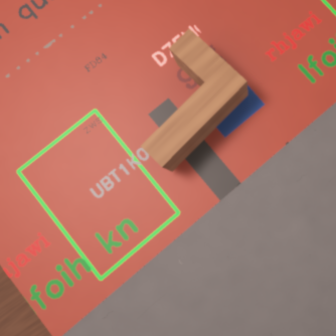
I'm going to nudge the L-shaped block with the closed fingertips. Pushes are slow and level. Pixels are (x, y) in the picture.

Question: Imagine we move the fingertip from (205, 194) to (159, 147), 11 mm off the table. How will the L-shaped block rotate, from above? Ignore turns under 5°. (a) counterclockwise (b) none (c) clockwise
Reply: c
